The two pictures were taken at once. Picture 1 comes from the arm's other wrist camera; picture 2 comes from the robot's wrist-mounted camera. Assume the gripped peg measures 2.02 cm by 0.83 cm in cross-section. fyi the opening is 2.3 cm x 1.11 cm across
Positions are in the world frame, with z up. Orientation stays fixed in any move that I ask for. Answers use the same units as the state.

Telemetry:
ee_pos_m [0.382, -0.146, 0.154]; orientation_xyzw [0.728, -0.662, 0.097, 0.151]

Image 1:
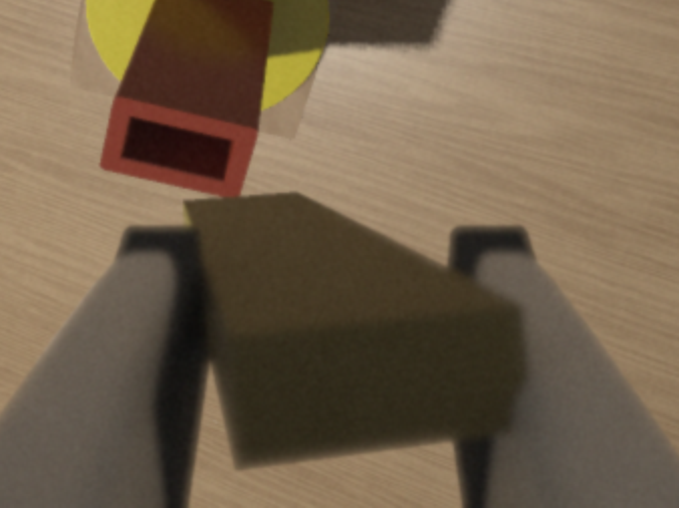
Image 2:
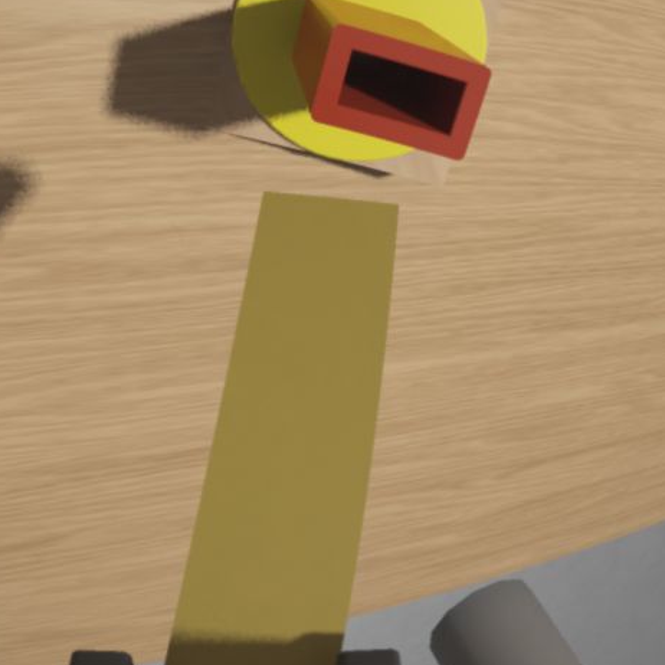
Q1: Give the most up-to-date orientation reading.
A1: [0.728, -0.662, 0.097, 0.151]

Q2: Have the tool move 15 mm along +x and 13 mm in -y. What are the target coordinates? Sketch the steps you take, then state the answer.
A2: Now at [0.382, -0.146, 0.154]
Move by [0.015, -0.013, 0.000]
x: 0.382 + 0.015 = 0.397
y: -0.146 - 0.013 = -0.159
z: 0.154 + 0.000 = 0.154
Final answer: [0.397, -0.159, 0.154]
